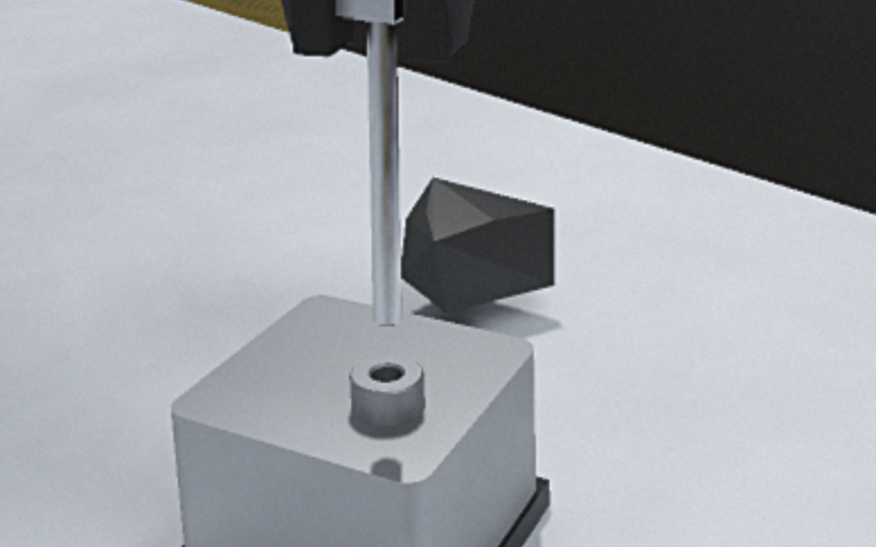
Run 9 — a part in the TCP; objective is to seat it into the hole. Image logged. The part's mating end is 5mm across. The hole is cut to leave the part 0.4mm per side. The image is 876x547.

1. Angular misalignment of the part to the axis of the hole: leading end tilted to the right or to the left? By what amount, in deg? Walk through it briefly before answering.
Leading end at (387, 322)
50 mm back along its center line: (382, 39)
If it were straight, that would be at (373, 42)
The difference has a component of 8.4 px to the right
At about 6.14 px/mm, that's 8.4 / 6.14 = 1.4 mm
Its top leans asin(1.4 / 50) = 2° that way, so its leading end points to the left
So: 2 degrees left
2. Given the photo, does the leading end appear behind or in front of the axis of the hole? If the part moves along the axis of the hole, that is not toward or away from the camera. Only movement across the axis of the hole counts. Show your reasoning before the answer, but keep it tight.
Leading end at (387, 322), hole at (386, 372)
Gap along the axis ≈ 12.9 mm
Pushed straight in, it lands at (390, 389)
Its miss has a component of 16.8 px toward the viewer
Scale that way ≈ 2.96 px/mm
Offset = 16.8 / 2.96 = 5.7 mm
So: In front
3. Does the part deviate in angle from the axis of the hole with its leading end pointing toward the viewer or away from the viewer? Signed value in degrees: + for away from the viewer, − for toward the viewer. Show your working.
If it were straight, the part would be seen about 62° from end-on
It's seen about 64° from end-on
Its top leans 64 - 62 = 2° away from the viewer, so its leading end points toward the viewer
So: -2
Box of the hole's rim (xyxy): [370, 364, 402, 380]
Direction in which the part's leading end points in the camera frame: [0.02, 0.98, 0.21]
